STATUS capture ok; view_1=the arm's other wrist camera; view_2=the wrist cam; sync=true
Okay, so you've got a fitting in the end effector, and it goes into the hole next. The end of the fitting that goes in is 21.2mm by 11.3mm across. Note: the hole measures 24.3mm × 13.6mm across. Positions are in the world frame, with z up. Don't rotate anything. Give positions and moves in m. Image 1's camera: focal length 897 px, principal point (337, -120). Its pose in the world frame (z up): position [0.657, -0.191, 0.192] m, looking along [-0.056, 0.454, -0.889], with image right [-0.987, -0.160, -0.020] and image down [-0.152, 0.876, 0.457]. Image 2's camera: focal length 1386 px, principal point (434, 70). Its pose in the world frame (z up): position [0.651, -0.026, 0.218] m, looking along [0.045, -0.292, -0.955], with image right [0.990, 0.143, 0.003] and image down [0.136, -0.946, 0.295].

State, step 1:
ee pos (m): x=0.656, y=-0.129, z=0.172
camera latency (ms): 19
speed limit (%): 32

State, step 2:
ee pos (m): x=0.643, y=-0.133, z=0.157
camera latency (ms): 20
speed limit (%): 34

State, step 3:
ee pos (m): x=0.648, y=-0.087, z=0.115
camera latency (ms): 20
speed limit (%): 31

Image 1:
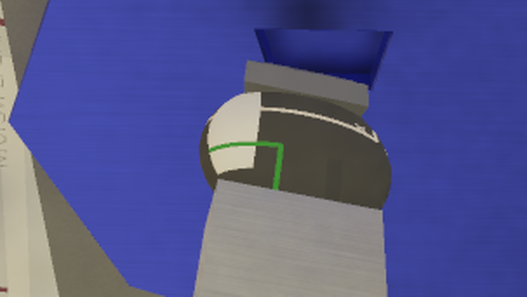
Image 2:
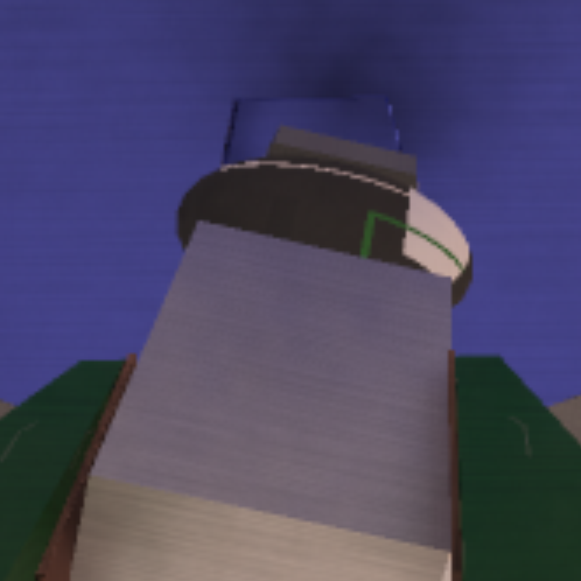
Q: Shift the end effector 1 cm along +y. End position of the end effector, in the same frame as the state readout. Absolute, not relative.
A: x=0.648, y=-0.077, z=0.115
